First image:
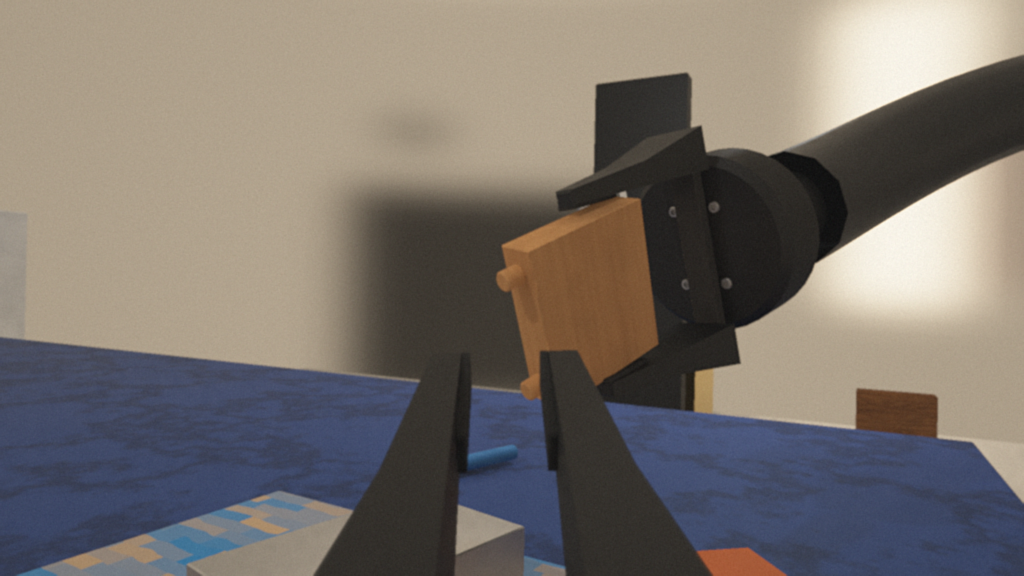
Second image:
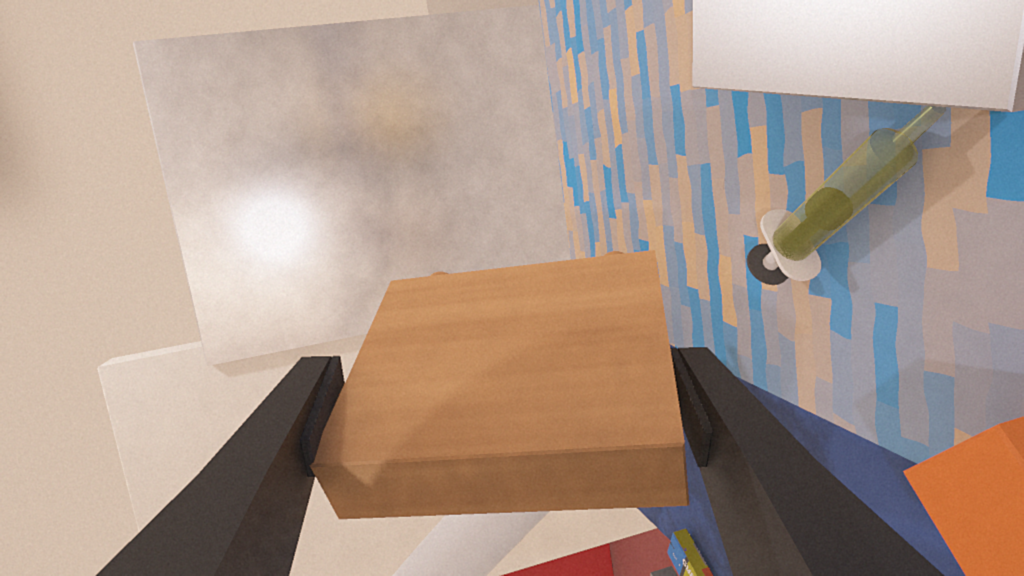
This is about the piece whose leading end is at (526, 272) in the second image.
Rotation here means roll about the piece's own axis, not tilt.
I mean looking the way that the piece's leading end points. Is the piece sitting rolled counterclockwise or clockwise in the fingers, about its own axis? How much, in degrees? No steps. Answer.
Counterclockwise, 11 degrees

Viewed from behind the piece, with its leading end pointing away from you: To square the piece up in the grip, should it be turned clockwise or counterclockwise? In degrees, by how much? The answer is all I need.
Clockwise, 11 degrees

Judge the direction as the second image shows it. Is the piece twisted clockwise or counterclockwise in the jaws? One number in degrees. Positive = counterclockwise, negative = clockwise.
11

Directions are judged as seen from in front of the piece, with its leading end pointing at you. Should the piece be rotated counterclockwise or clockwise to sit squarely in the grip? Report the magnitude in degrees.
Counterclockwise, 11 degrees

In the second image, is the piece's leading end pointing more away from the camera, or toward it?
Away
